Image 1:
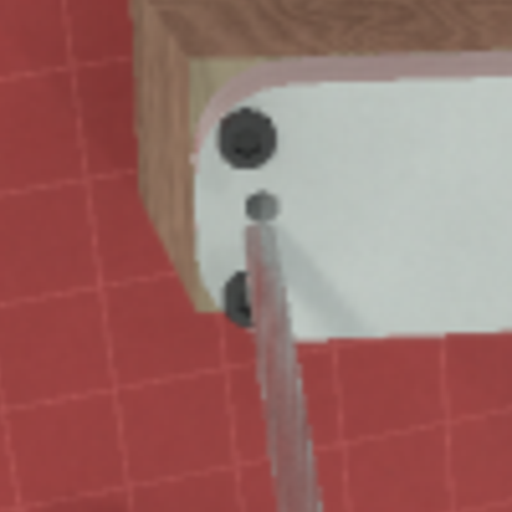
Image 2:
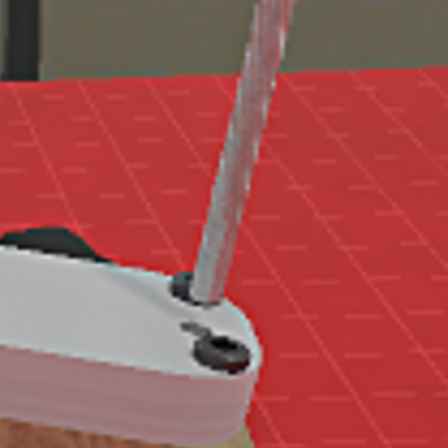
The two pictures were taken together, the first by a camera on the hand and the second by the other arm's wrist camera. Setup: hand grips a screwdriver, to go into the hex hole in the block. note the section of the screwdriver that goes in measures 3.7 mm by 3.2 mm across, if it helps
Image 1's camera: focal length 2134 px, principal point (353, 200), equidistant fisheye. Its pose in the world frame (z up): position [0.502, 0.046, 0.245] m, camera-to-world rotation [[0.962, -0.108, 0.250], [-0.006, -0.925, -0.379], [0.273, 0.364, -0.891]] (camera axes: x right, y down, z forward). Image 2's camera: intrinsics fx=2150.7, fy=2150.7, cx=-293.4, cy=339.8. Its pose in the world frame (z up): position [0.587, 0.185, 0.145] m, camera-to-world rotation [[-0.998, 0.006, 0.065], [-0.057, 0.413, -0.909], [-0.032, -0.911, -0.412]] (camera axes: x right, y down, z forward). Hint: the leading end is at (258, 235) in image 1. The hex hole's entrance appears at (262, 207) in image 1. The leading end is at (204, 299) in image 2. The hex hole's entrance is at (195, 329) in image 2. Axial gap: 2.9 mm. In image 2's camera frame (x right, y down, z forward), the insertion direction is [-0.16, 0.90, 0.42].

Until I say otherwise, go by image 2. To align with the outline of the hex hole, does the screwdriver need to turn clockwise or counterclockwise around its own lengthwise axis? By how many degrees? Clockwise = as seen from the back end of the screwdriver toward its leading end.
Unclear from this view: probably between 6.0° clockwise and 30.0° counterclockwise. A closer look or another angle would help.

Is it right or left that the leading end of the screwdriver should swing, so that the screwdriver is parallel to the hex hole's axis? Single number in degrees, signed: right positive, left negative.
-1.8

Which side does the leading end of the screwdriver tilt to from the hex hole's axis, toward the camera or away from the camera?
Toward

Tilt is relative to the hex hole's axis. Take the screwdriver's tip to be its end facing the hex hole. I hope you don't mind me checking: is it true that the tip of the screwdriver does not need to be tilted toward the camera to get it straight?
Yes
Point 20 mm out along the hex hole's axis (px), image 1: (272, 287)
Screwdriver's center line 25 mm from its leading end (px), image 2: (256, 86)
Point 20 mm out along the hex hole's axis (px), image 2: (241, 164)
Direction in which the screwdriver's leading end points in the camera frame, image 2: [-0.14, 0.92, 0.36]
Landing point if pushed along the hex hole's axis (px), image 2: (197, 323)
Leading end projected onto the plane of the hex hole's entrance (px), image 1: (257, 224)
